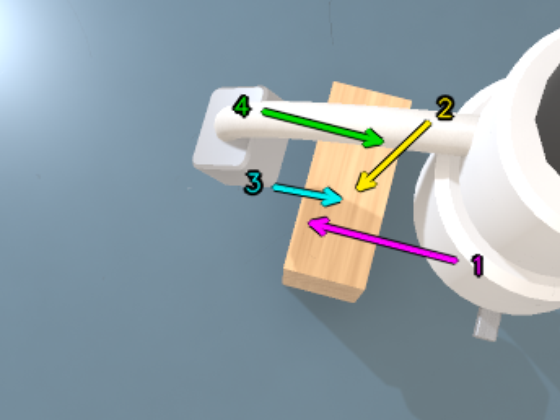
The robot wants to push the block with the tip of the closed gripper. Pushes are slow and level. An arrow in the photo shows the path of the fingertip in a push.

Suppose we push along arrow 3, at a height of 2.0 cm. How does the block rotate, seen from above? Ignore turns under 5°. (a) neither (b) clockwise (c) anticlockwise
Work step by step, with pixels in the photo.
The push goes from (275, 187) to (338, 199).
In the photo, it goes mostly right.
The center of mass is at (344, 196). Projected to the push's height, it's at (343, 200).
The push's line passes through the center of mass.
Pushing right, through the center of mass, slides it with almost no turn.
Answer: a
